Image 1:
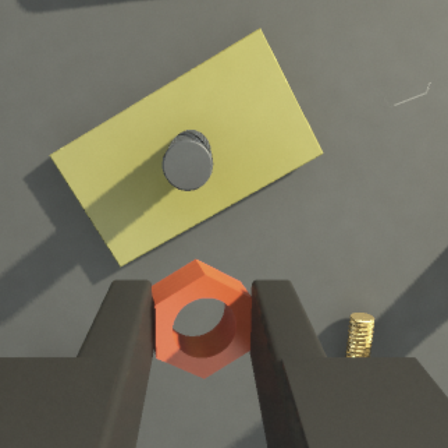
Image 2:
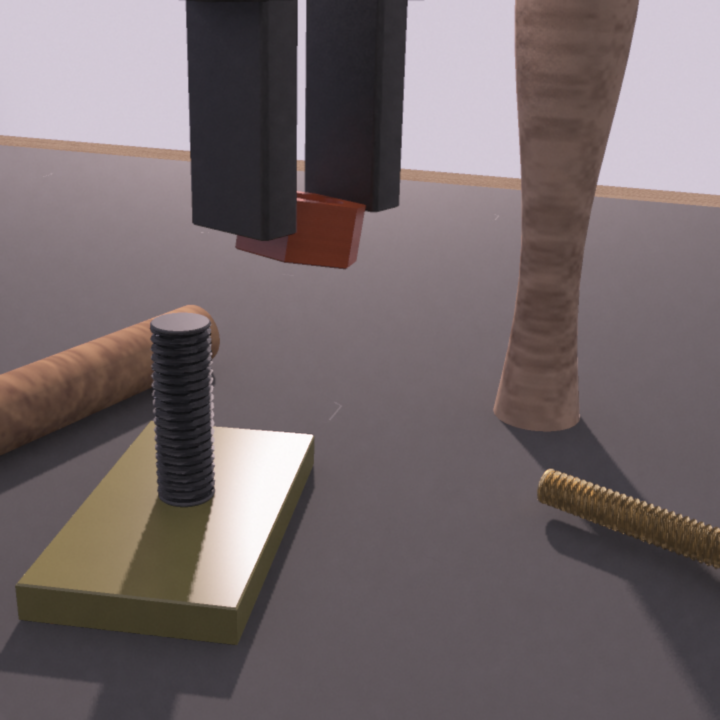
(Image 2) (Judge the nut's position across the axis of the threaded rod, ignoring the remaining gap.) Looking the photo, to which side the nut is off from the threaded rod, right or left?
Right
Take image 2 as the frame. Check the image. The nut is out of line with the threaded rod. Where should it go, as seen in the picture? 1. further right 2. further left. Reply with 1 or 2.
2
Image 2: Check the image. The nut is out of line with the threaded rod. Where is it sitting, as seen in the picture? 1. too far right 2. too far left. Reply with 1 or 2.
1
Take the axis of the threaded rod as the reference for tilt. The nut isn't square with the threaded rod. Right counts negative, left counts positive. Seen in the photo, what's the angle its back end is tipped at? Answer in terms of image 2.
-9°
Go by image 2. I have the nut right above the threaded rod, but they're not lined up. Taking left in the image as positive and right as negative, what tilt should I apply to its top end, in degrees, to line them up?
9°
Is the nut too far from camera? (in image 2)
No
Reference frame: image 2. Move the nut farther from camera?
Yes
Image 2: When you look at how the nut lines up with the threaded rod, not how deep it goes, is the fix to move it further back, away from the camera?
Yes
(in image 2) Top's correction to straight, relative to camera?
7° toward the camera.
